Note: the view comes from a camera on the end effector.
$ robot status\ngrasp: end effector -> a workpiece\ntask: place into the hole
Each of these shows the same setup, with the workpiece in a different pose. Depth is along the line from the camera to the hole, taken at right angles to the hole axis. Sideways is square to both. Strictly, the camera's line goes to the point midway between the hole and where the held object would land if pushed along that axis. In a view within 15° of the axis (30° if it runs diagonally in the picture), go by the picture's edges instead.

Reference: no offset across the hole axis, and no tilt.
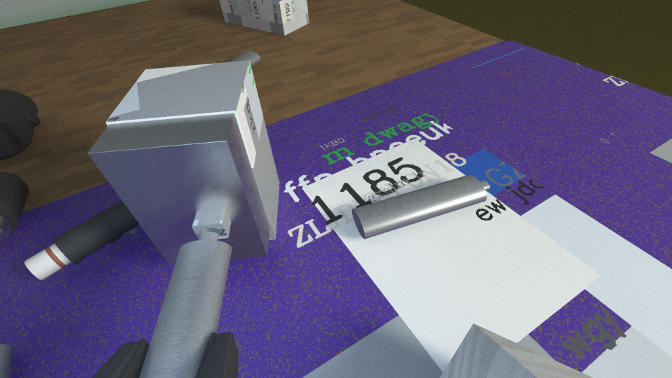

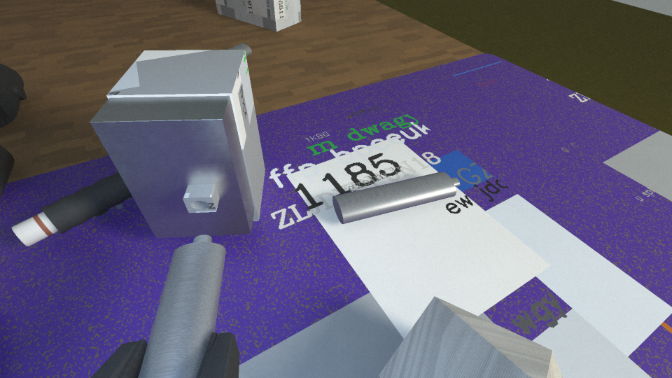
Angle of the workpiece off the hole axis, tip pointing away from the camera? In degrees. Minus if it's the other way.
+3.5
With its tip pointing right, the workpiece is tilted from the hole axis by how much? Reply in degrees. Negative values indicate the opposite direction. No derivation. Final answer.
-2.0
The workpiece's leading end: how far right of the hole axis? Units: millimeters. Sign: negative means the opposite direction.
+4.6

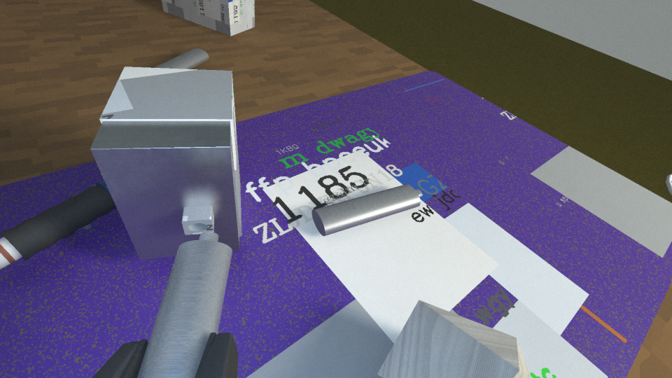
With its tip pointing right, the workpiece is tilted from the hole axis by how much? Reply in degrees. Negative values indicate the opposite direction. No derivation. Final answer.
+8.3
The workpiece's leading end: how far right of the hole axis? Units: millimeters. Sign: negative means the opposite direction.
+4.7

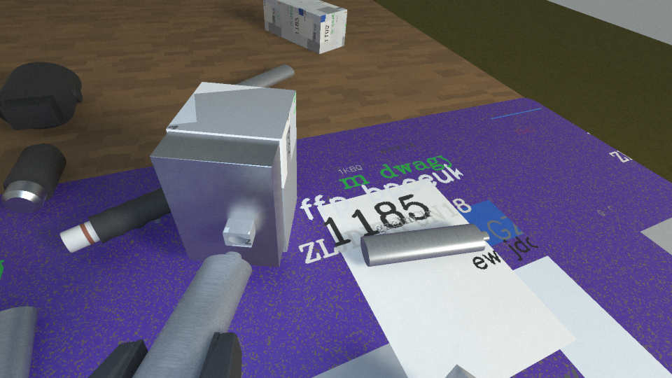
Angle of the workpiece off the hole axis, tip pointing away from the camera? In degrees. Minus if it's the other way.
+13.9
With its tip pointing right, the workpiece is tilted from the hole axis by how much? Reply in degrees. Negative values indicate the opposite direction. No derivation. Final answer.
+6.1
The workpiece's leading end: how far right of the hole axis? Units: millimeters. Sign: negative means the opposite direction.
+0.5

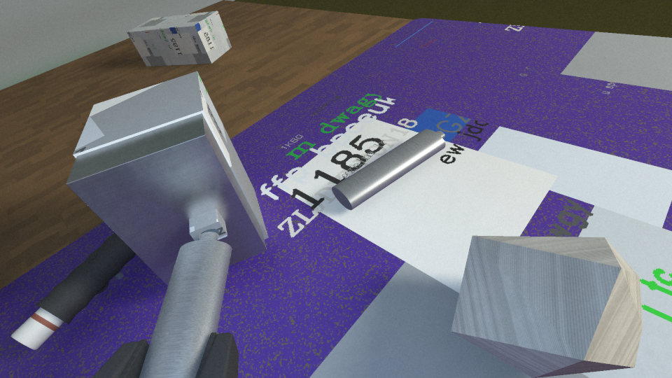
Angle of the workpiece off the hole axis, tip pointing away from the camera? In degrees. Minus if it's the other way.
-7.5
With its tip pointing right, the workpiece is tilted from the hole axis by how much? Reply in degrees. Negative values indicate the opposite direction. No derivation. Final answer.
+15.4
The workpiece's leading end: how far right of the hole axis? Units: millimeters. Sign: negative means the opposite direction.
+0.2
